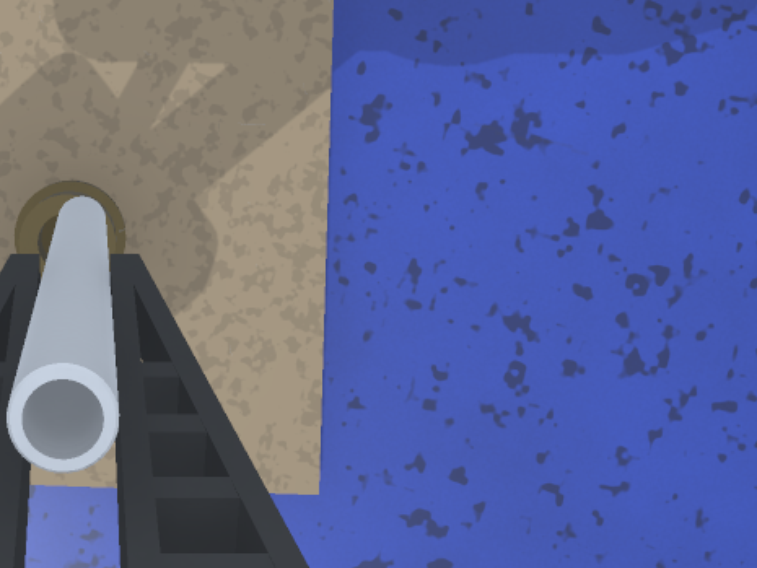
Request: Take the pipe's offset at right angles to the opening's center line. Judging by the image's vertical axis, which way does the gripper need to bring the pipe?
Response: Down

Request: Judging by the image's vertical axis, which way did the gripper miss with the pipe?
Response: Up

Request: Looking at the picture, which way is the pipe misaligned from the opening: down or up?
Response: Up

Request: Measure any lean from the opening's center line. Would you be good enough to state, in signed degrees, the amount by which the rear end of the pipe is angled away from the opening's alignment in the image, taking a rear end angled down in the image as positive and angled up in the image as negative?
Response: +3.0°

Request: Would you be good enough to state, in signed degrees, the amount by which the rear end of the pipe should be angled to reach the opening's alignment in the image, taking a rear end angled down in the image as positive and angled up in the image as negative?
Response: -3.0°

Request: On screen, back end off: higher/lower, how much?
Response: Lower, 3.0°

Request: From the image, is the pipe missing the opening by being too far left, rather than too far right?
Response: No

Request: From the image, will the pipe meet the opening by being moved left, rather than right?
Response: Yes

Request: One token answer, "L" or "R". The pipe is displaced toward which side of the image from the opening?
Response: R
